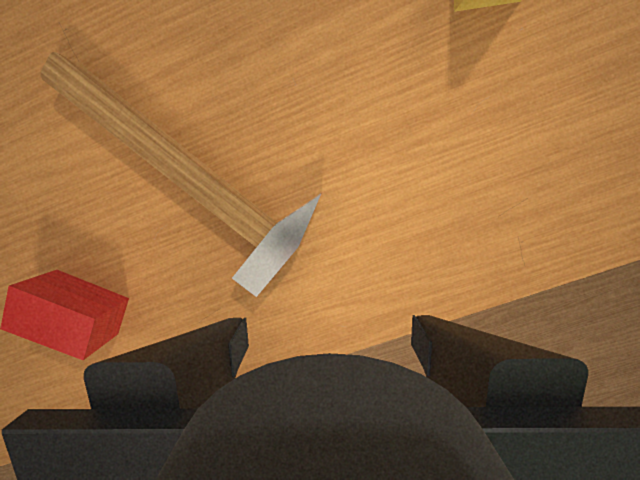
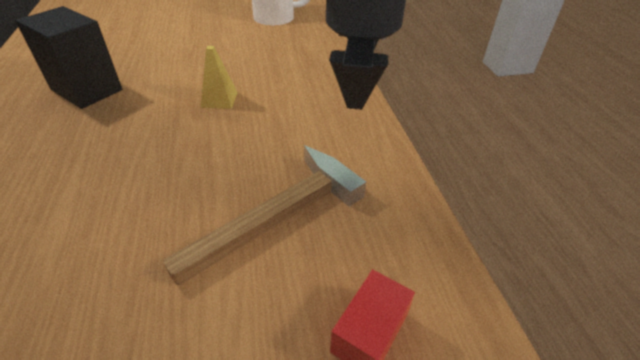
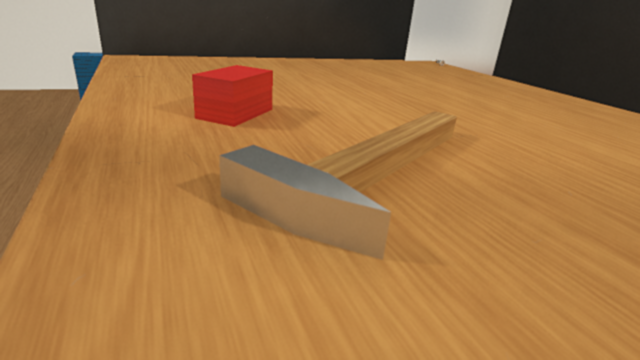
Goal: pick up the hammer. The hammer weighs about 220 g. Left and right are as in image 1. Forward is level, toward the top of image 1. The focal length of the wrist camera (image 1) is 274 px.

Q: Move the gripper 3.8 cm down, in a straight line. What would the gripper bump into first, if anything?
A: Nothing
